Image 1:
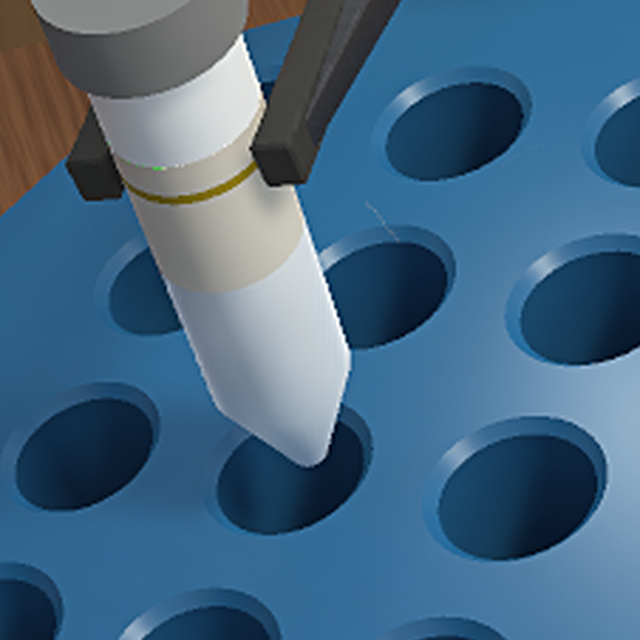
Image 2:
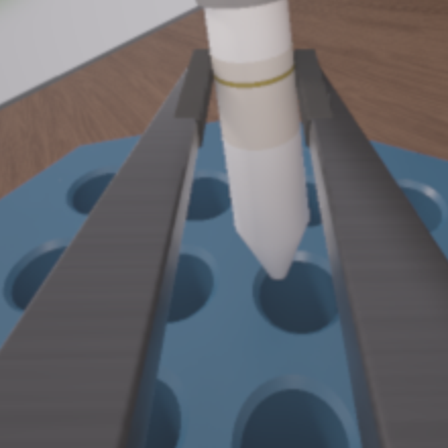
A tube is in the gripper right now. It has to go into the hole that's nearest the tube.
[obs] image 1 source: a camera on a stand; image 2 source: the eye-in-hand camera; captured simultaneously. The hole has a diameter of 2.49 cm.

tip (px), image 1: (310, 452)
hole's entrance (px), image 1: (286, 466)
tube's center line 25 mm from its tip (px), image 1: (270, 347)
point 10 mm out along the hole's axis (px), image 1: (265, 424)
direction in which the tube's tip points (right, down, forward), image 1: [0.27, 0.59, 0.76]
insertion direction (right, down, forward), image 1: [0.34, 0.62, 0.71]
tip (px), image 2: (278, 271)
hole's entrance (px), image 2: (299, 289)
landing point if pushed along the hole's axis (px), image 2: (278, 285)
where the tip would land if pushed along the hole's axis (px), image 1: (320, 473)

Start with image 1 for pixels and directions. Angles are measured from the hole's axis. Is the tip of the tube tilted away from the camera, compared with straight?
Yes

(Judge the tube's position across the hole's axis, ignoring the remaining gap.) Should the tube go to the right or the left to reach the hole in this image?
The left

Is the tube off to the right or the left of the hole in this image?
The right

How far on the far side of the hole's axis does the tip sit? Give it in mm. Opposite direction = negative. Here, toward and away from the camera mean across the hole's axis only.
-5

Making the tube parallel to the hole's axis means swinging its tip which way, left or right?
right
